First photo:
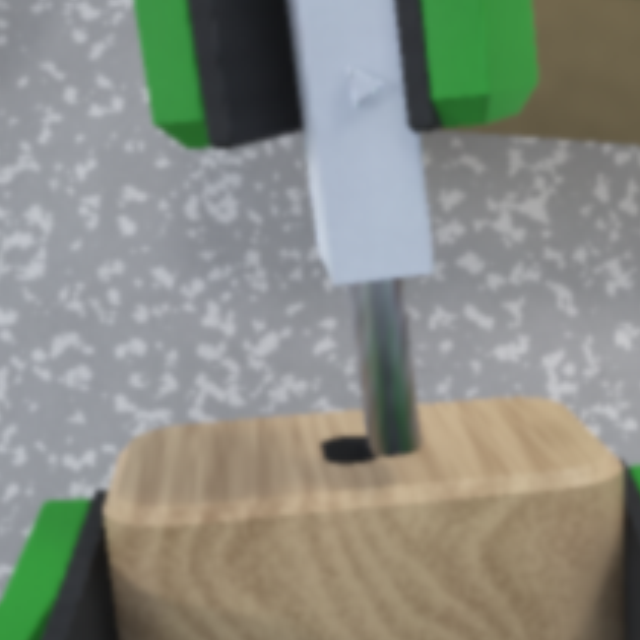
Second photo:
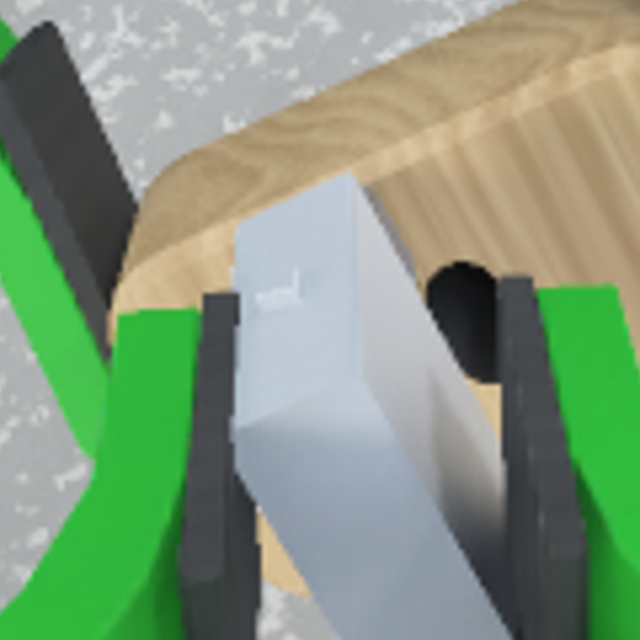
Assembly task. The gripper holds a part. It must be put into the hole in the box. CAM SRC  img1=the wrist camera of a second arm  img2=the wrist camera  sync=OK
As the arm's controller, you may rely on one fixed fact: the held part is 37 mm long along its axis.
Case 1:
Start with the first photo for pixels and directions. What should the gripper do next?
Swing the part's rear end 3° to the right, pivoting on its tip. Move the part 3.4 mm to the left and 8.7 mm away from the viewer. Then guide it straight in.
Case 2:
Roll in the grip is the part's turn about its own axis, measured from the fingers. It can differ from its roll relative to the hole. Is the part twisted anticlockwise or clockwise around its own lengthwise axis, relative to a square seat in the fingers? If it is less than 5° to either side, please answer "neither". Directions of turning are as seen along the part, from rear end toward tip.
Anticlockwise
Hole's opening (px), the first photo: (350, 449)
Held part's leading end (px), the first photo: (394, 442)
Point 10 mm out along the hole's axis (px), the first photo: (341, 328)
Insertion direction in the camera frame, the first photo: [0.04, 0.97, 0.26]
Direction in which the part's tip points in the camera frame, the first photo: [0.10, 0.96, 0.27]
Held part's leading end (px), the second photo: (367, 239)
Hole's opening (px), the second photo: (477, 324)
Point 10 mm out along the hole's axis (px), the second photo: (479, 403)
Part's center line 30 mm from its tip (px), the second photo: (381, 492)
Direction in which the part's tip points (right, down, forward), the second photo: [-0.10, -0.40, 0.91]
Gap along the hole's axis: 2.7 mm
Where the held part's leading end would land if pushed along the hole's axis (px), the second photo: (368, 220)
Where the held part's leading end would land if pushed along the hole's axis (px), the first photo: (396, 477)
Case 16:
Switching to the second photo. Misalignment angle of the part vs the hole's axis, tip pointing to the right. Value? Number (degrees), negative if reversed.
-3
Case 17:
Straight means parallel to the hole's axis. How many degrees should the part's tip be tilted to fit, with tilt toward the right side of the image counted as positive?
3°
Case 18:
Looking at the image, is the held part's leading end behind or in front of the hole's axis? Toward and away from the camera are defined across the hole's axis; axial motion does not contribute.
In front
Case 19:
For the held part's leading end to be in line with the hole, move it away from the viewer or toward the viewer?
Away
